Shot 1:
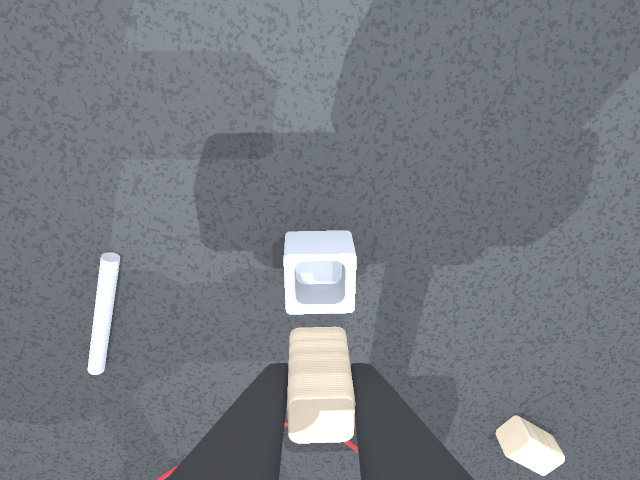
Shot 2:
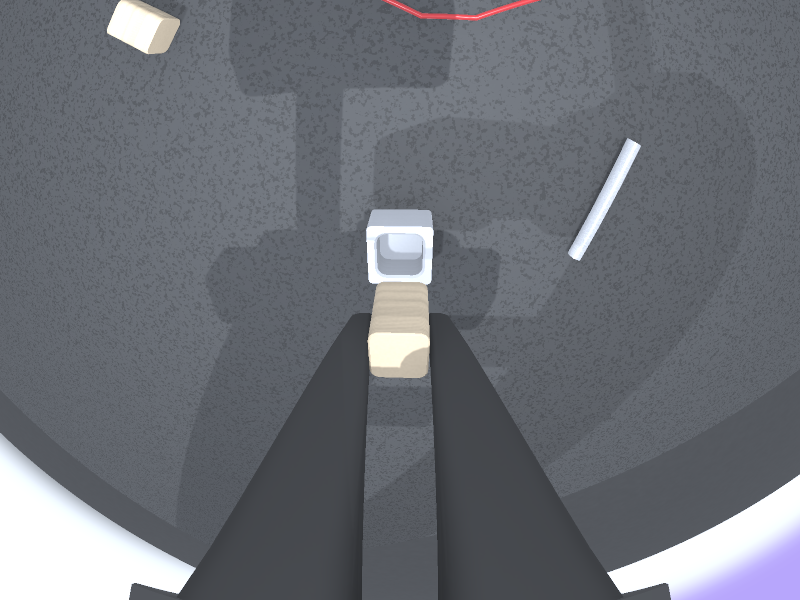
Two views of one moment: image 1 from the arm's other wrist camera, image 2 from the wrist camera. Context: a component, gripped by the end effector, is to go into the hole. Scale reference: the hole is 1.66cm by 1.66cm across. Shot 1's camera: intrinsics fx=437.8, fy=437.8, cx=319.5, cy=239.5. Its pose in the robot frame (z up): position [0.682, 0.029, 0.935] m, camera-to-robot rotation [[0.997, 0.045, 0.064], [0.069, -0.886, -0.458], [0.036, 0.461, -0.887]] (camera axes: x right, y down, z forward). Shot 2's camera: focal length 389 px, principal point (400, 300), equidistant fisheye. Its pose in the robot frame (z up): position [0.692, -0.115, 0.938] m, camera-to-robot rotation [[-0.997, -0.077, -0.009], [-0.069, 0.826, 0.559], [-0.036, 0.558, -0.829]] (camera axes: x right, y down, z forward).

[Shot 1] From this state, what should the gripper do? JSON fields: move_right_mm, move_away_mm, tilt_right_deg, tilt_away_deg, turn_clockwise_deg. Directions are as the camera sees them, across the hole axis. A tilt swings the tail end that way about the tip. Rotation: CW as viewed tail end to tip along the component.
{"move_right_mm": 1.7, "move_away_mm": -0.3, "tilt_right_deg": 0, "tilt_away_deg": 0, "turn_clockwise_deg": 0}
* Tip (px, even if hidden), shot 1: (317, 347)
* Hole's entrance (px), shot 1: (320, 285)
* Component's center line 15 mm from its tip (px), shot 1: (319, 390)
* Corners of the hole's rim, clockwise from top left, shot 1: (294, 263), (346, 262), (344, 305), (295, 306)
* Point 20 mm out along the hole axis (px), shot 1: (322, 323)
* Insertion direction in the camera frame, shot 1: [-0.04, -0.46, 0.89]
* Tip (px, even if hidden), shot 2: (401, 302)
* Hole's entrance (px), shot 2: (399, 256)
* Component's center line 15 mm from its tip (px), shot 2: (400, 334)
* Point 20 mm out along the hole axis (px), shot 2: (397, 285)
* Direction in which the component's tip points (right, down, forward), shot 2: [0.04, -0.56, 0.83]
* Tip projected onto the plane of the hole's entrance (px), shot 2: (404, 255)
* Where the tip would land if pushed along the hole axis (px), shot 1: (315, 286)
